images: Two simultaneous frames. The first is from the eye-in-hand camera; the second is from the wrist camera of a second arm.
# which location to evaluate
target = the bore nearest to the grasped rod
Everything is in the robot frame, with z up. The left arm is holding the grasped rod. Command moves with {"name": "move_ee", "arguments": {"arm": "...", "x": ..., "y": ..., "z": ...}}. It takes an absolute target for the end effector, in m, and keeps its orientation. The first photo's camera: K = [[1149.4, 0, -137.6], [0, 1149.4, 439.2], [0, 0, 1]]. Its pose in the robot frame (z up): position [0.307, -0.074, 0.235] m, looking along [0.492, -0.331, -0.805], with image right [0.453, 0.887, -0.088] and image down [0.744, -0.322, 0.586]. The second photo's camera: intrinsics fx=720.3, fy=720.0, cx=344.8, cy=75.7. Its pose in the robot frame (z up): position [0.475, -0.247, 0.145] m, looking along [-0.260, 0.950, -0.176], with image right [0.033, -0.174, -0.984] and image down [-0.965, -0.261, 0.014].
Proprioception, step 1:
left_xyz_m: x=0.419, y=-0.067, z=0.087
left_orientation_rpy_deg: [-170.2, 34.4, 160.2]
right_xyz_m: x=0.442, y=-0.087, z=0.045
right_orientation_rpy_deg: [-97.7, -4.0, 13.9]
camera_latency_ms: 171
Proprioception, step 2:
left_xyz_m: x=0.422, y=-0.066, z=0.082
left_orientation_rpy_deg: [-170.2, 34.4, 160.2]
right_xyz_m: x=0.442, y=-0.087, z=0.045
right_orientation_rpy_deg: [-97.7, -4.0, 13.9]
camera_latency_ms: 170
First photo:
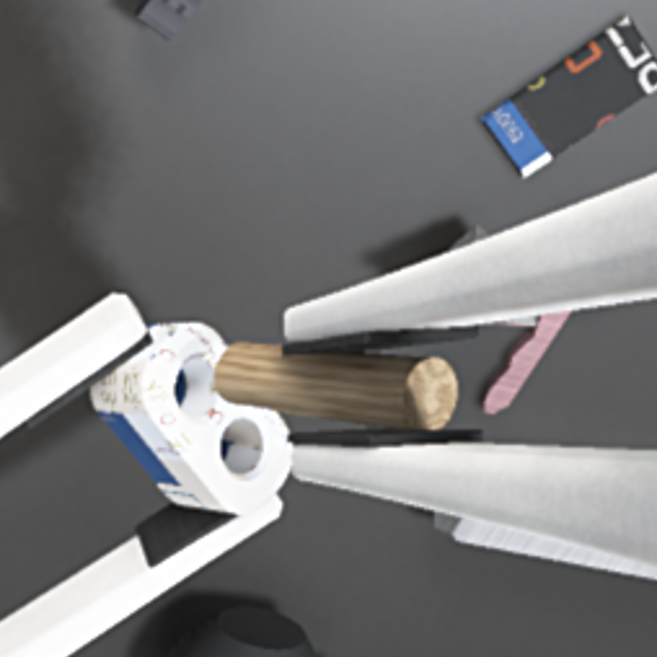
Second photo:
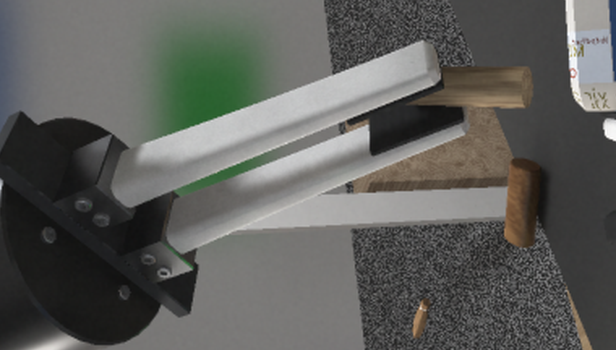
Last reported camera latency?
170 ms
